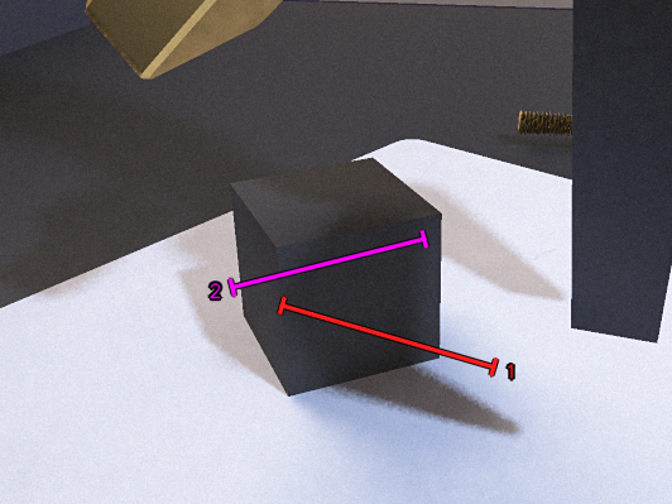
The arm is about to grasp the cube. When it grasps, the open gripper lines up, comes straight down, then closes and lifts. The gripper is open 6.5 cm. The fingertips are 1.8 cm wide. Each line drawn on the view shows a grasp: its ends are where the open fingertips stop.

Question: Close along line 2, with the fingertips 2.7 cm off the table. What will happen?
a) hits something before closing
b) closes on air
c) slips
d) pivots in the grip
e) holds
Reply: e
